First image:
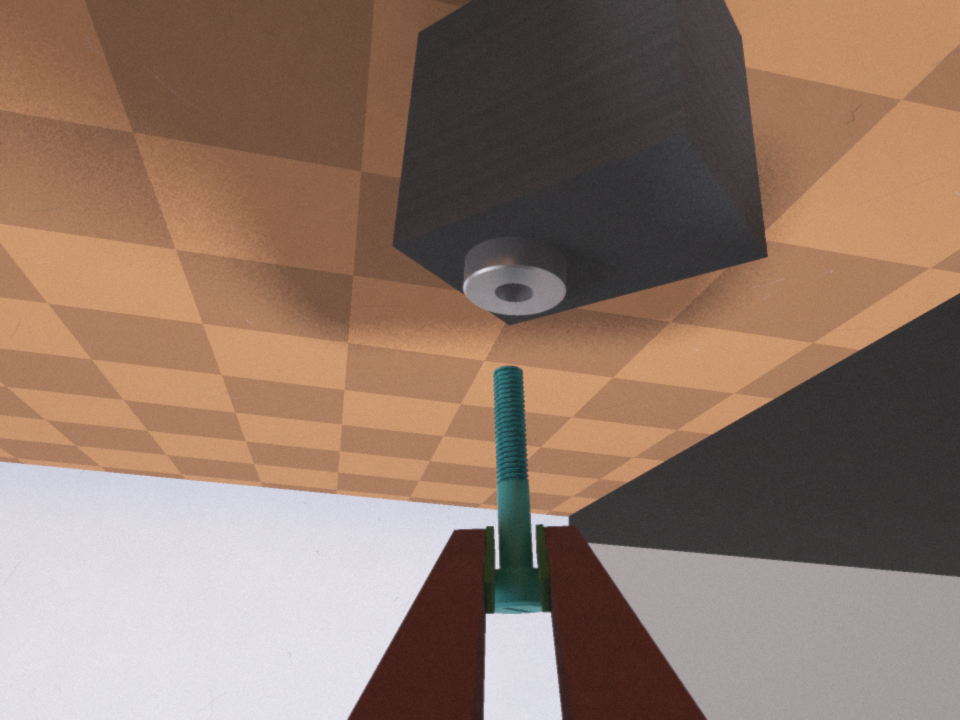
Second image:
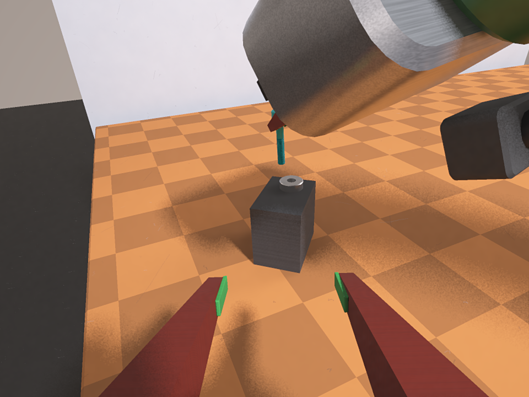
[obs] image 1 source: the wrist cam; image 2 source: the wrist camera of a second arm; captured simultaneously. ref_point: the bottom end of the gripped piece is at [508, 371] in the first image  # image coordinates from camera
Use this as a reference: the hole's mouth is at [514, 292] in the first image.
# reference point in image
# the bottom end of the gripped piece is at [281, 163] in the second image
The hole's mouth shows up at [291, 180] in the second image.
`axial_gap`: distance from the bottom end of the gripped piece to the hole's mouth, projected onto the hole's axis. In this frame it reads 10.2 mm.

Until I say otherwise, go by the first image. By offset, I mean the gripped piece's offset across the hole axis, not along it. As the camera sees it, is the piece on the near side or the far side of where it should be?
the far side
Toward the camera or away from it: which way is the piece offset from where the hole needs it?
Away
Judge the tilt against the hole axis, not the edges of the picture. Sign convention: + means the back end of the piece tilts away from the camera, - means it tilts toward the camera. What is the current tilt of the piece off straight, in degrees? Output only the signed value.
-3
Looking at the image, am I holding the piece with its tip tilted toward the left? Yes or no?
Yes
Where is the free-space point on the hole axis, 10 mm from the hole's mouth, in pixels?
[512, 342]
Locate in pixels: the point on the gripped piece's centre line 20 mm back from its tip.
[512, 471]
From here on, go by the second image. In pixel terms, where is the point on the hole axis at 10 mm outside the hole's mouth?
[291, 168]
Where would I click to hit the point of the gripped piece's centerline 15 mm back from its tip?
[280, 146]
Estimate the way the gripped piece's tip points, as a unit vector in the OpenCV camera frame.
[0.07, 0.82, 0.57]
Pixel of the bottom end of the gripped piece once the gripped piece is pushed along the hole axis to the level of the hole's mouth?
[281, 174]
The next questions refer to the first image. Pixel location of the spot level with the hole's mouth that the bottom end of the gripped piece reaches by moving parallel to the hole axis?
[510, 323]
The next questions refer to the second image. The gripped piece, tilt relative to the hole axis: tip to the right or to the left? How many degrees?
right, 2°
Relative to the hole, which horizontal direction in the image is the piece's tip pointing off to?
Right
